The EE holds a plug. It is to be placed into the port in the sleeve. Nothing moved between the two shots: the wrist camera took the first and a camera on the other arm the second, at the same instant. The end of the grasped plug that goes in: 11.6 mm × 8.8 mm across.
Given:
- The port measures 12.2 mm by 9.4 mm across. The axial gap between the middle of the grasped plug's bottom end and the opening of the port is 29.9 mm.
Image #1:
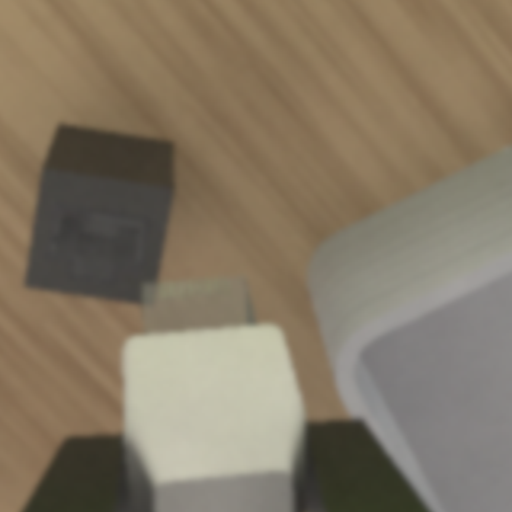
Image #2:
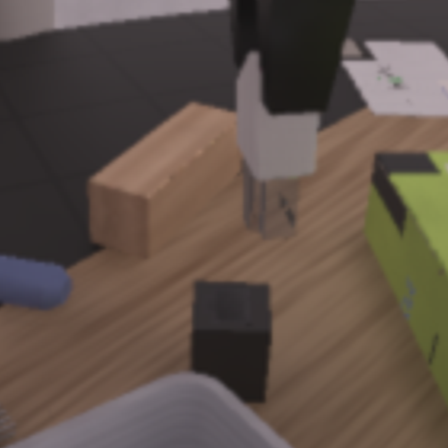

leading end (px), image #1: (194, 304)
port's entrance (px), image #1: (98, 238)
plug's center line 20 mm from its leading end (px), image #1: (209, 409)
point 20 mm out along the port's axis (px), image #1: (87, 303)
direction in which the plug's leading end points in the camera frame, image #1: [-0.10, -0.28, 0.96]
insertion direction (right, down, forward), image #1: [-0.05, -0.23, 0.97]
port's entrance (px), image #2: (231, 305)
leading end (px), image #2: (272, 222)
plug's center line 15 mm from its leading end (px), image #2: (274, 158)
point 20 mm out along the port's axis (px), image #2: (236, 231)
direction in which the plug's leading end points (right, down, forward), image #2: [0.02, 0.76, 0.65]
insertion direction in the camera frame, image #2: [-0.02, 0.79, 0.61]
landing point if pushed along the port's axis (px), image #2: (261, 338)
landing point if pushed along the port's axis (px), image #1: (190, 208)
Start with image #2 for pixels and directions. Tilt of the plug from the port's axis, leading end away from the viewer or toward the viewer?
away
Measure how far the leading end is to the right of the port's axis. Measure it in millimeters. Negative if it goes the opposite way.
7.3
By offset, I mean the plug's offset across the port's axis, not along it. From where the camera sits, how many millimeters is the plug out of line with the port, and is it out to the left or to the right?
7.3 mm, to the right
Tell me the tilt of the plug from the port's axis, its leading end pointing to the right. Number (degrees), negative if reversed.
2
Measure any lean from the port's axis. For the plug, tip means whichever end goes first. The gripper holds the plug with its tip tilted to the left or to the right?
The tip is tilted to the right.
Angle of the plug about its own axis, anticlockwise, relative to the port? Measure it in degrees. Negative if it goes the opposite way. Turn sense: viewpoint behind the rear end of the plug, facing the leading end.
13
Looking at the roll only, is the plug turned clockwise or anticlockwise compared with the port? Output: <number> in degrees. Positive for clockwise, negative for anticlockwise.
-13
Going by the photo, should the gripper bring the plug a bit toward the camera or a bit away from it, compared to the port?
A bit away from the camera, 11.5 mm.
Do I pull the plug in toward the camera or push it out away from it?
Push it out away from the camera, 11.5 mm.
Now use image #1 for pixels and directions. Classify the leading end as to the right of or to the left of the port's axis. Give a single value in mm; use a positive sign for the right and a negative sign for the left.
12.5
